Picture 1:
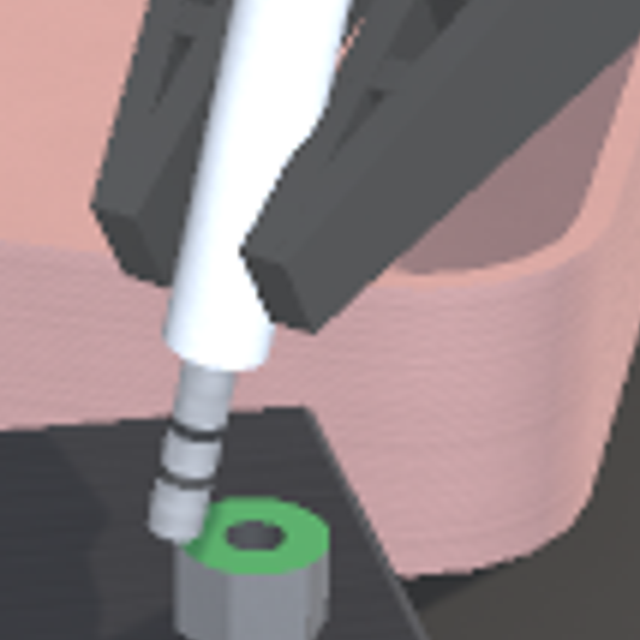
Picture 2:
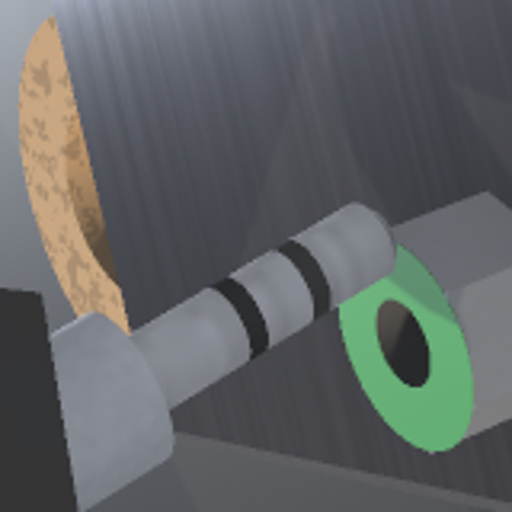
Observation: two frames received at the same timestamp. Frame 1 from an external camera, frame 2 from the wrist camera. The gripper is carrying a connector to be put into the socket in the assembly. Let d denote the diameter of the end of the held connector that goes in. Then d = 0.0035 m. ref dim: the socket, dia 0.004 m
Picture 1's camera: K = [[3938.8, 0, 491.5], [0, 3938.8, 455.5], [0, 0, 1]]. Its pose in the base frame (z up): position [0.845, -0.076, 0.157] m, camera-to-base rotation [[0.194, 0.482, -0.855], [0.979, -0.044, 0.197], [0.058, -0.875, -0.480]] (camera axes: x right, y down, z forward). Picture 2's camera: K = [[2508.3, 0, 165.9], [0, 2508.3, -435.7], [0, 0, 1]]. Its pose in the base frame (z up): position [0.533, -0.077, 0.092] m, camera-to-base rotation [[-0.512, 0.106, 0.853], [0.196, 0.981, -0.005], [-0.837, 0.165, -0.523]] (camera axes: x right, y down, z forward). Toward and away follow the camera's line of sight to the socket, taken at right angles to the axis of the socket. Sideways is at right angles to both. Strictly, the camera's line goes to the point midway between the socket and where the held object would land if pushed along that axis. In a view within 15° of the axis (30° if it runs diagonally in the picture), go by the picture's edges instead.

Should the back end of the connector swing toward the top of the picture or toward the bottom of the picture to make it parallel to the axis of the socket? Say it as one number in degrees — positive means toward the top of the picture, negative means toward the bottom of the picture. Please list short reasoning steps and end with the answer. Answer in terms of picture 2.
Leading end at (379, 233)
10 mm back along its center line: (201, 340)
If it were straight, that would be at (194, 303)
The difference has a component of 36.2 px toward the bottom of the picture
At about 24.19 px/mm, that's 36.2 / 24.19 = 1.5 mm
Its back end leans asin(1.5 / 10) = 9° that way, so its leading end points toward the top of the picture
=> 9
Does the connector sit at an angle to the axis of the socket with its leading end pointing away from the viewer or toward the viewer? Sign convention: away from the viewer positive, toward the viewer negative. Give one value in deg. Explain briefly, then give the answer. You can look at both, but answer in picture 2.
If it were straight, the connector would be seen about 58° from end-on
It's seen about 63° from end-on
Its back end leans 63 - 58 = 5° away from the viewer, so its leading end points toward the viewer
=> -5
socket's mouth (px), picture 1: (254, 536)
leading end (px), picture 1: (173, 532)
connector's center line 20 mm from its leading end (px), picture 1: (234, 257)
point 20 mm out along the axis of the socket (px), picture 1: (263, 256)
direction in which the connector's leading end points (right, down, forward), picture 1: [-0.23, 0.86, 0.46]
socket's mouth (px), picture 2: (403, 343)
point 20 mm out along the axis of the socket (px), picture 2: (20, 502)
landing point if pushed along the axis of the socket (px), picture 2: (385, 230)
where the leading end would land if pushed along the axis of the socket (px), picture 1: (172, 537)
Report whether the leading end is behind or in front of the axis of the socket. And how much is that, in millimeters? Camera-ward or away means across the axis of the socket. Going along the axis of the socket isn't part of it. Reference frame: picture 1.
0.4 mm in front
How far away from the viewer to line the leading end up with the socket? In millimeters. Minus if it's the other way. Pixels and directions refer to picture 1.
0.4
